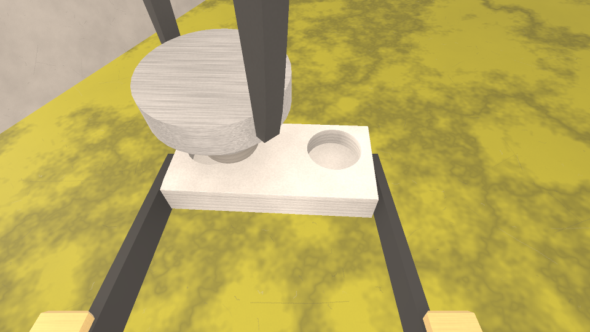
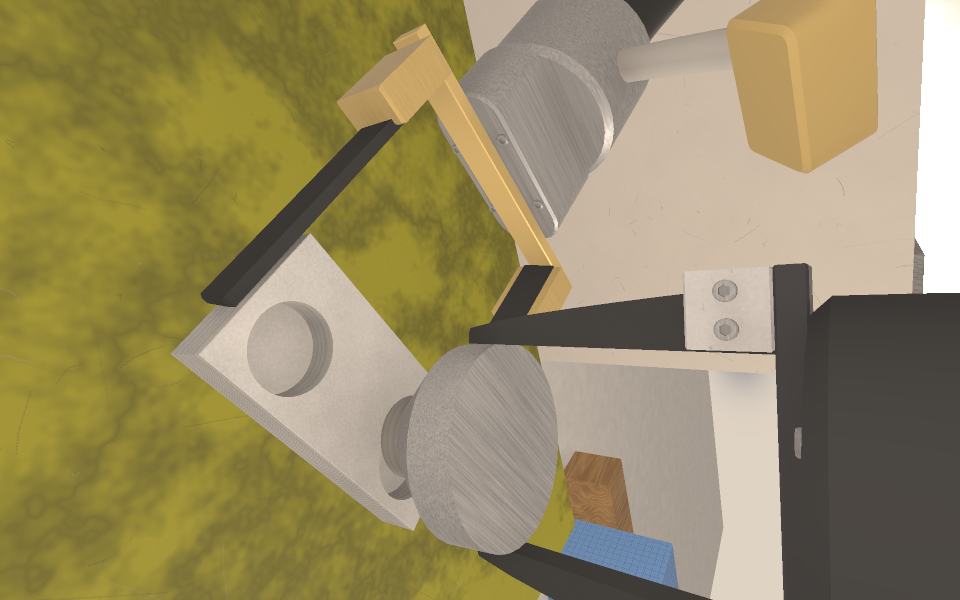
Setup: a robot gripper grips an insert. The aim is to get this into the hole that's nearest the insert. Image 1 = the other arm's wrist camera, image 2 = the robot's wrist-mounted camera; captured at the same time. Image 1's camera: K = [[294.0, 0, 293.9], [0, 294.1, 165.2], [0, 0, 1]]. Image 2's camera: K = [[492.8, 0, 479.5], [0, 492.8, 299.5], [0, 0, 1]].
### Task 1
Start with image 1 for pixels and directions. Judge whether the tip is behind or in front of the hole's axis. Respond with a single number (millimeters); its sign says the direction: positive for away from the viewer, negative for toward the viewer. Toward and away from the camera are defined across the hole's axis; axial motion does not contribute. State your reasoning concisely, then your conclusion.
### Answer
Image 1: tip at (231, 142), hole at (214, 144)
Image 2: tip at (408, 435), hole at (408, 459)
Let g be the gap along the axis, d the offset away from image 1's camera, and s the offset to the right in image 1
s ≈ 8.1 mm
In image 1 it looks -1.4 mm out along the axis: 0.72 g + 0.7 d - 0.03 s = -1.4
In image 2 it looks -7.3 mm across the axis (down is positive): 1.0 d + 0.01 s = -7.3
Solving: g = 5.6 mm, d = -7.4 mm
Answer: -7.4
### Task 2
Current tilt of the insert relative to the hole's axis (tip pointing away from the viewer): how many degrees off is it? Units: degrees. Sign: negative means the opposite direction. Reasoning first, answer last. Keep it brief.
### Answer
If it were straight, the insert would be seen about 45° from end-on
It's seen about 42° from end-on
Its rear end leans 45 - 42 = 3° toward the viewer, so its tip points away from the viewer
Answer: 3
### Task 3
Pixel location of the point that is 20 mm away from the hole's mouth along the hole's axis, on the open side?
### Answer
(204, 113)
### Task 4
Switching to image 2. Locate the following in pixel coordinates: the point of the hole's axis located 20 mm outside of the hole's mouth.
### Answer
(452, 467)
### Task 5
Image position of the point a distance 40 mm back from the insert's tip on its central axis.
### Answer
(510, 443)
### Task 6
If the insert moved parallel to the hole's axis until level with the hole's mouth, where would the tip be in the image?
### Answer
(397, 434)
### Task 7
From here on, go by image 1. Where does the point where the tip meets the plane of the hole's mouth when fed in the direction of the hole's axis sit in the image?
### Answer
(233, 150)
